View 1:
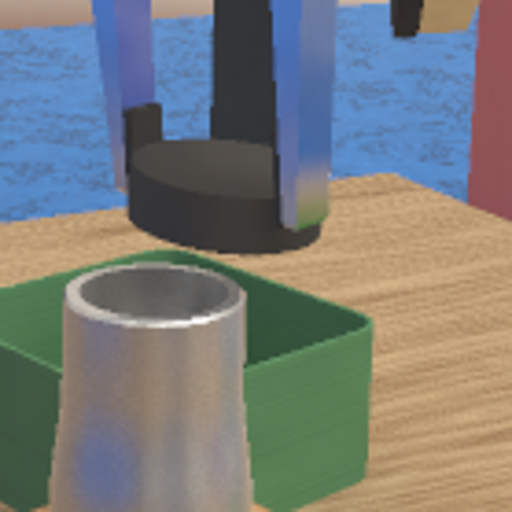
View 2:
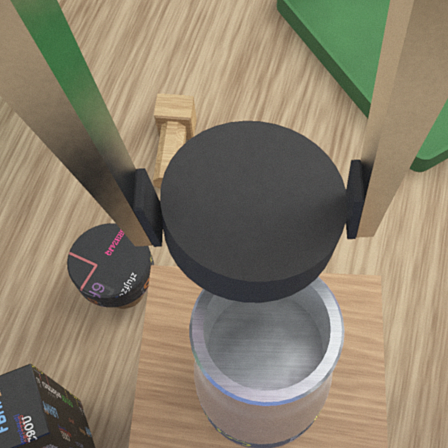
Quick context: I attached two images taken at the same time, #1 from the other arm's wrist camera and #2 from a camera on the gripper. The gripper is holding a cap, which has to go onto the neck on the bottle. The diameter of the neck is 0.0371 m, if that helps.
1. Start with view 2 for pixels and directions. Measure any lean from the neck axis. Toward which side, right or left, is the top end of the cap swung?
right
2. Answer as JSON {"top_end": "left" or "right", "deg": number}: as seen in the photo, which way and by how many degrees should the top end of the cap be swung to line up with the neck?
{"top_end": "left", "deg": 4}
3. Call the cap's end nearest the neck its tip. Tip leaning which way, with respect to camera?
Toward the camera.
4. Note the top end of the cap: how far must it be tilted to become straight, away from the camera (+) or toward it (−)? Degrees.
-2°
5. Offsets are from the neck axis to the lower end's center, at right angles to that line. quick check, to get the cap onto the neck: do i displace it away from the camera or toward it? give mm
toward the camera, 22.8 mm
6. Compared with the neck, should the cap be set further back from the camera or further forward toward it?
Further forward
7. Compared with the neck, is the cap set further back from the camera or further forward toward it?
Further back
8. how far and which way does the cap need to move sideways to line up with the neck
4.8 mm right
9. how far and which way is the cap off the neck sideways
4.8 mm left
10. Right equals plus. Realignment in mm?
4.8 mm
